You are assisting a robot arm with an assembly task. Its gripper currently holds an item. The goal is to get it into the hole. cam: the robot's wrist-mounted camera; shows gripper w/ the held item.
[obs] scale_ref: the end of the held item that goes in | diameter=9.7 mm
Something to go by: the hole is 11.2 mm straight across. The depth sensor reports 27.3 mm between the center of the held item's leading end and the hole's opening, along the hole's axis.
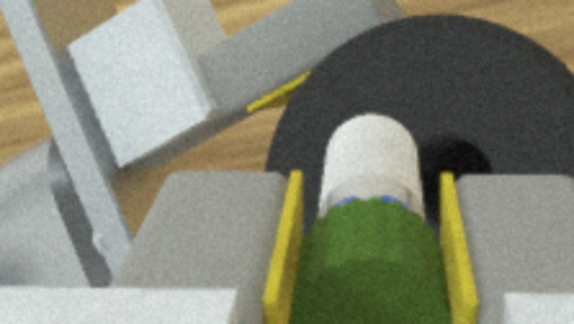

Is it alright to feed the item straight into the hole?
No. Tilt the item's rear end 12 deg left and 19 deg up in the image, pivoting on its tip. Move the item 3.8 mm right and 2.7 mm down in the image. Then slide it straight in.

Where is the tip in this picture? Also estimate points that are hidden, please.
[371, 155]

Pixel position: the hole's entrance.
[449, 181]

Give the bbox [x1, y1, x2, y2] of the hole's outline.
[407, 137, 492, 225]

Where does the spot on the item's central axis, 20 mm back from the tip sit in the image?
[371, 225]

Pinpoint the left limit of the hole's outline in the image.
[407, 181]

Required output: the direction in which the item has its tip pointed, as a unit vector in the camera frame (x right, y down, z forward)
[0.01, -0.14, 0.99]

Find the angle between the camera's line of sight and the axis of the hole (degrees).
10

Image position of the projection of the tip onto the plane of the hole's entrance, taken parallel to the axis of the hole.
[420, 160]
